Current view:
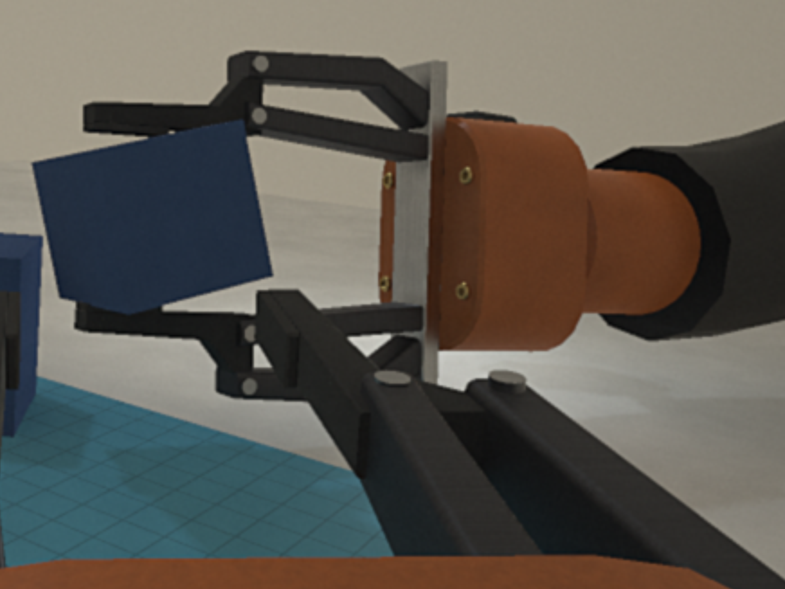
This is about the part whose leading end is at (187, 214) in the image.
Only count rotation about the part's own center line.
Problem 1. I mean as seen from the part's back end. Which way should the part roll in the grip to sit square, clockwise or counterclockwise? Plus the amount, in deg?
counterclockwise, 15°

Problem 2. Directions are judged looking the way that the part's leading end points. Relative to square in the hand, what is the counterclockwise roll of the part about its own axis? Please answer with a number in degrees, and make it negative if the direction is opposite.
-15
